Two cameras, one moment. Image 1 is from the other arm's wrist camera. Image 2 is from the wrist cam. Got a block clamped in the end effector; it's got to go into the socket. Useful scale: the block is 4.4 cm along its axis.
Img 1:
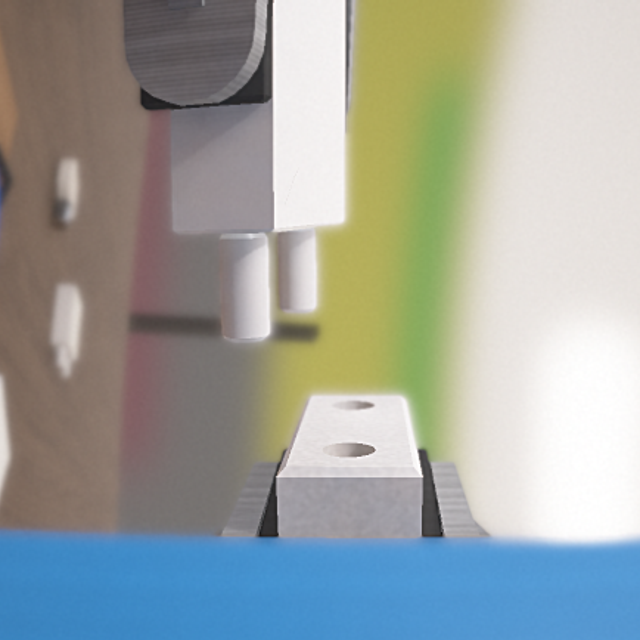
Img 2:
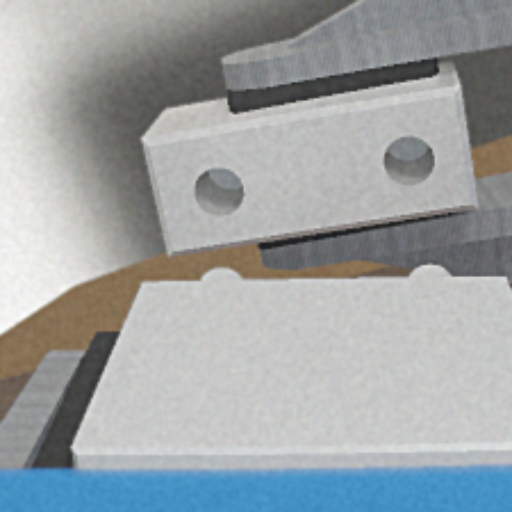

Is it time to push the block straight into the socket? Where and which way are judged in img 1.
Not yet. Twist the block 9° anticlockwise, as seen from its tail end. Move the block 8 mm to the right. Then push it straight in.
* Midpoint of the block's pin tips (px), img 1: (274, 324)
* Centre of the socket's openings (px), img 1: (351, 425)
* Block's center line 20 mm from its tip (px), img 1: (272, 144)
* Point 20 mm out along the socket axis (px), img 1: (350, 248)
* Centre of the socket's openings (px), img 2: (313, 176)
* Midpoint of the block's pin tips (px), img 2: (326, 287)
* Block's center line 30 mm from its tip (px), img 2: (322, 421)
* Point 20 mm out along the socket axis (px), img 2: (301, 234)
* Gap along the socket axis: 12 mm
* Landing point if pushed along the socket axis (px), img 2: (330, 249)
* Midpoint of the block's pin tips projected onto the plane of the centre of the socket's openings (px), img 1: (277, 425)
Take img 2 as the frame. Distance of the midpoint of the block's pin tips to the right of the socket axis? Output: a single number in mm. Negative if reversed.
3
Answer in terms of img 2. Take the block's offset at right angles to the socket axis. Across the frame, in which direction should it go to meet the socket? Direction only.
left
